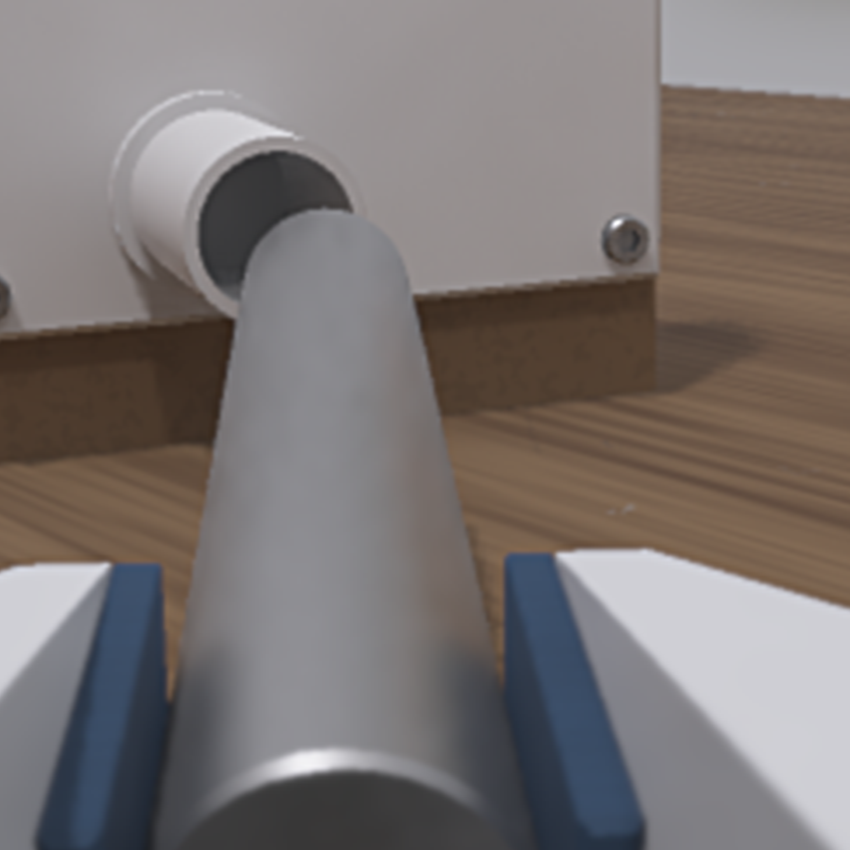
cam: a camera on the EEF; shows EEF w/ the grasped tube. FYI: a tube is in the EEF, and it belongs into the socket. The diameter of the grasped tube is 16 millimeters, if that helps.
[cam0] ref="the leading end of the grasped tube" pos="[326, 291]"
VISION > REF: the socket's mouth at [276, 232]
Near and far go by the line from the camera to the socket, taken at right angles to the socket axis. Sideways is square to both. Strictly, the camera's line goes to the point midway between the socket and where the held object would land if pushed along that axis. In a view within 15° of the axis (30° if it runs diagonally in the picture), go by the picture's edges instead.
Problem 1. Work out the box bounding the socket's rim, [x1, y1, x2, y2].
[197, 150, 354, 312]
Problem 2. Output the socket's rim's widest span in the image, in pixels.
163
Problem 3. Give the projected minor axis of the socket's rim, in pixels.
155
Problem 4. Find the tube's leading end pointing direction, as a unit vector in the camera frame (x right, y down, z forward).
[-0.01, -0.26, 0.96]
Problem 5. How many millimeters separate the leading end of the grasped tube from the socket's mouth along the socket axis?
14.1 mm
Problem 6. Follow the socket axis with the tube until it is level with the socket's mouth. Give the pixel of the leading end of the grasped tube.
[288, 267]
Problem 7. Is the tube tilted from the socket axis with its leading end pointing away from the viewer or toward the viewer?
Away
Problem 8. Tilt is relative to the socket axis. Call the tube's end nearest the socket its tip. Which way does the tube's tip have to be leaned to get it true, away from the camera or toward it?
Toward
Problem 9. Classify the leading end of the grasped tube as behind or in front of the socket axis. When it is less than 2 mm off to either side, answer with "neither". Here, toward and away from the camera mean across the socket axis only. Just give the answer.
Behind
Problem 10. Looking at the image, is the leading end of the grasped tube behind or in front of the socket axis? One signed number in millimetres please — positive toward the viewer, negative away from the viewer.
-3.0
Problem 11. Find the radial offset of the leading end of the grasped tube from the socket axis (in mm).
3.9
